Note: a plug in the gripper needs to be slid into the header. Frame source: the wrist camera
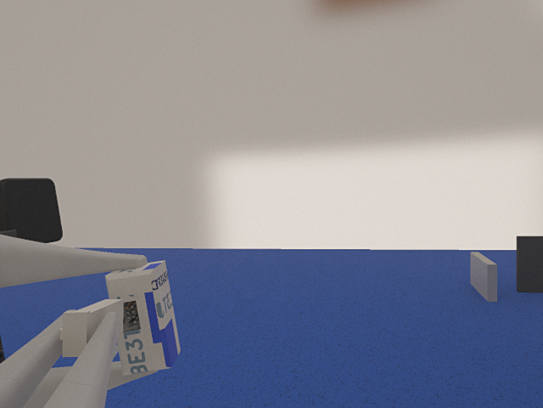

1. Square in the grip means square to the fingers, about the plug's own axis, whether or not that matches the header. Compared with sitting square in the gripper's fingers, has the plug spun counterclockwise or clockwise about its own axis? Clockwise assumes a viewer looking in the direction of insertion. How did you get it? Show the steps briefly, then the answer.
Across its tip, its midline runs from (114, 330) to (114, 299)
Square in the fingers, that would run from (113, 330) to (116, 299)
So it's rolled about 5° counterclockwise
So: Counterclockwise
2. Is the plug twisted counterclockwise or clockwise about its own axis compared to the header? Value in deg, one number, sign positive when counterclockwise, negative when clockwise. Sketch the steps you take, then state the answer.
Across its tip, its midline runs from (114, 330) to (114, 299)
Matched to the header, that would run from (116, 330) to (112, 299)
So it's rolled about 7° clockwise
So: -7
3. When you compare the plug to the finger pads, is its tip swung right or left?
Right
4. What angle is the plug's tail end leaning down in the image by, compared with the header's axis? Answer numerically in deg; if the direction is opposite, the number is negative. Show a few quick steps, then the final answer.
Tip at (114, 314)
20 mm back along its center line: (84, 329)
If it were straight, that would be at (86, 338)
The difference has a component of 9.0 px up in the image
At about 3.22 px/mm, that's 9.0 / 3.22 = 2.8 mm
Its tail end leans asin(2.8 / 20) = 8° that way, so its tip points down in the image
So: -8
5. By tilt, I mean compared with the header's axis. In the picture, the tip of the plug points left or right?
right
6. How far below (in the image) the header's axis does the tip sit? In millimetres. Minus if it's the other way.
-3.6
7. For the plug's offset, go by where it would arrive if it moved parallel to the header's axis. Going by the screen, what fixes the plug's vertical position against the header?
Bring it lower
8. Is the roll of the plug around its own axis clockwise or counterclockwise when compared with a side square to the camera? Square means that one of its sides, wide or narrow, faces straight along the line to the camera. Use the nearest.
Clockwise
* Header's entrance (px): (129, 316)
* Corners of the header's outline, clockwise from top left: (117, 303), (135, 300), (140, 329), (123, 332)
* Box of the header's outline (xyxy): [117, 300, 140, 332]
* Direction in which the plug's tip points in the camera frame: [0.02, 0.08, 1.00]
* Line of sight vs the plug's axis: 27°
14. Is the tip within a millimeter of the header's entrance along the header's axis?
No
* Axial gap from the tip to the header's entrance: 7.6 mm
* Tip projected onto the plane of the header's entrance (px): (123, 307)
